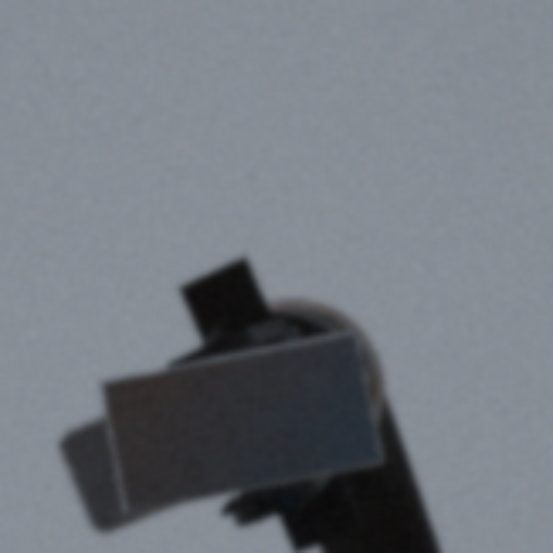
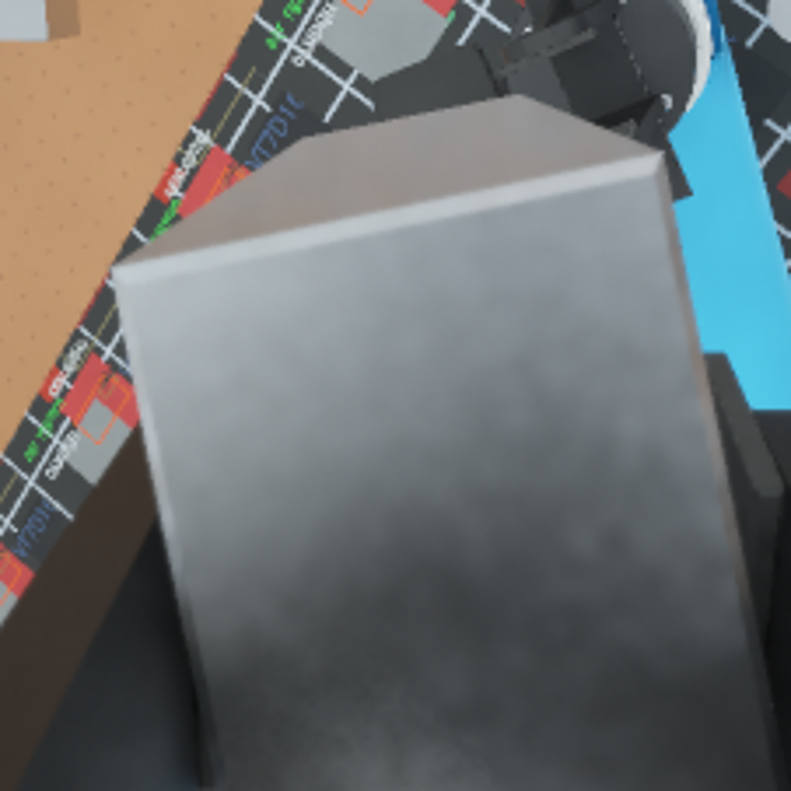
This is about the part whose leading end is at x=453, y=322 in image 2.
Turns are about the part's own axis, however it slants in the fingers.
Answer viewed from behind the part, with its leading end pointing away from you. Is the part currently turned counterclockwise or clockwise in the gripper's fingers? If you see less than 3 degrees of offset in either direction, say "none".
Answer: counterclockwise

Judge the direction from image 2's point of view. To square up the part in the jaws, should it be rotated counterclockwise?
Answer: no

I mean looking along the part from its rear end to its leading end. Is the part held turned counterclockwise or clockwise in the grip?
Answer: counterclockwise

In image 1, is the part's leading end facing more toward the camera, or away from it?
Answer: toward
